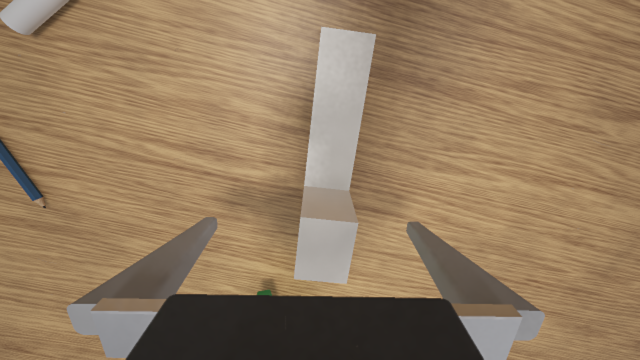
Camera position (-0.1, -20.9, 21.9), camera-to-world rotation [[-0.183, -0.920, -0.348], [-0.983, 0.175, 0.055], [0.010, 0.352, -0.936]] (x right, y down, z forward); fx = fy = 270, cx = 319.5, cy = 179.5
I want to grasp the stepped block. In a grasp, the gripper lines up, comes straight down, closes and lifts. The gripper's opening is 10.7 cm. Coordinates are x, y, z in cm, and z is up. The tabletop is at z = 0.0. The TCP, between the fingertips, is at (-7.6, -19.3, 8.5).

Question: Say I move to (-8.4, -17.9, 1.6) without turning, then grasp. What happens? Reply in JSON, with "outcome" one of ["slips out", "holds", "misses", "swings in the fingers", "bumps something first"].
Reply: {"outcome": "holds"}

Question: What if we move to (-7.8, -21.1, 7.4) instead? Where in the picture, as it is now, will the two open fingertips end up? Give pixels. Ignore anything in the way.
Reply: (253, 210) and (430, 214)

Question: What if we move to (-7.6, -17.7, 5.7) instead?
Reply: (209, 204) and (370, 208)

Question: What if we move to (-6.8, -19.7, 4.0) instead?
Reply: (241, 179) and (392, 182)

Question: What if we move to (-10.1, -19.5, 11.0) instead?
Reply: (219, 287) and (428, 291)

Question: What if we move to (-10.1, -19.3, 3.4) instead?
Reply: (250, 216) and (388, 219)

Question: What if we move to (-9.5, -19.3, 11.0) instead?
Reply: (212, 279) and (424, 282)

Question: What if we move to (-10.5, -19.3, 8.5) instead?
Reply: (232, 264) and (410, 267)
